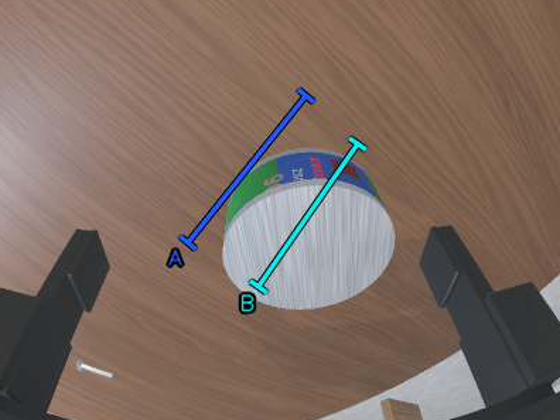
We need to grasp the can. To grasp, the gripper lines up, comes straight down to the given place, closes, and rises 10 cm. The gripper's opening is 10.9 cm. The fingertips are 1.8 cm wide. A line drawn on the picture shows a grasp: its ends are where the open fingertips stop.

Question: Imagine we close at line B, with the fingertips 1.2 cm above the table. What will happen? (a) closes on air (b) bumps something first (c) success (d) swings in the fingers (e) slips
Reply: c
